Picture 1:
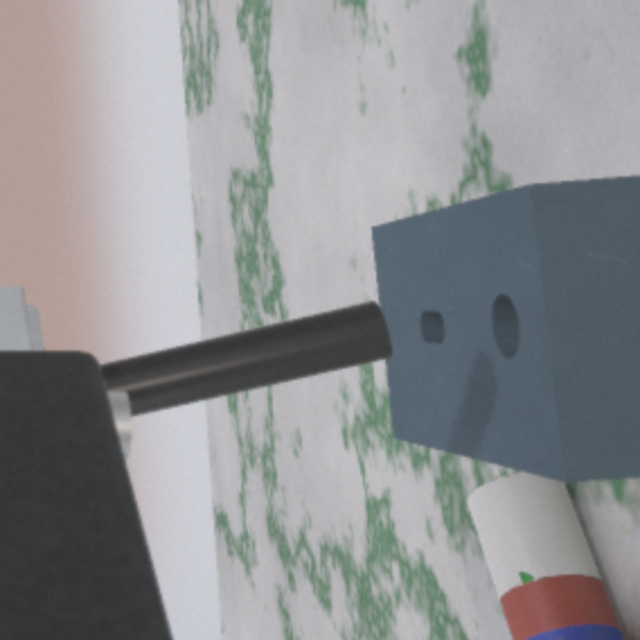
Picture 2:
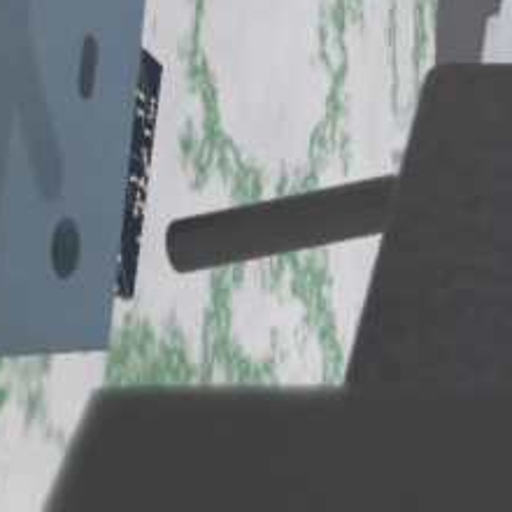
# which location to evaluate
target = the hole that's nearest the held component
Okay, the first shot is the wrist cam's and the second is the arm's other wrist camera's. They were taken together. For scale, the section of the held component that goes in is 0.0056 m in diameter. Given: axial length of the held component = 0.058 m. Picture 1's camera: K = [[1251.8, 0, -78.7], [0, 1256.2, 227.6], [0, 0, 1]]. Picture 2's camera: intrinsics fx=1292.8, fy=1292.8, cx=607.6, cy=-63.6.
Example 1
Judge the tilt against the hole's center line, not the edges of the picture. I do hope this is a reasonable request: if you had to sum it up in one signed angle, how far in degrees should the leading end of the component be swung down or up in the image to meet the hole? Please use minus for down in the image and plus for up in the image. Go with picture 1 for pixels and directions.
-9°
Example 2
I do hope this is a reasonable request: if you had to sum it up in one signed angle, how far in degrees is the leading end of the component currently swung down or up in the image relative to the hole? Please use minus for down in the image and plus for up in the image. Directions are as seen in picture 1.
+9°
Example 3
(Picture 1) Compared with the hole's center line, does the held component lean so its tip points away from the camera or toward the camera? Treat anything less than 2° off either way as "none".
toward
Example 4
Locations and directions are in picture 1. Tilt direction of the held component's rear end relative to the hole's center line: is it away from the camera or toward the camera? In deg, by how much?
6° away
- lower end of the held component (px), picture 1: [381, 329]
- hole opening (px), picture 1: [505, 326]
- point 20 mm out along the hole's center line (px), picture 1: [292, 342]
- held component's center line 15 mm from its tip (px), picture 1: [224, 365]
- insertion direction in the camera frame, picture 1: [1.00, -0.08, -0.04]
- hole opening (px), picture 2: [65, 247]
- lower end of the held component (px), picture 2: [179, 246]
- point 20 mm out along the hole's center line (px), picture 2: [258, 235]
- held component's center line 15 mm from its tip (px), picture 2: [316, 218]
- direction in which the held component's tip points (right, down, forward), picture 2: [-0.96, 0.22, 0.15]
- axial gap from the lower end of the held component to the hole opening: 12 mm
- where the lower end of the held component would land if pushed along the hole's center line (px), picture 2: [67, 253]
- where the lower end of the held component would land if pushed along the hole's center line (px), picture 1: [506, 319]
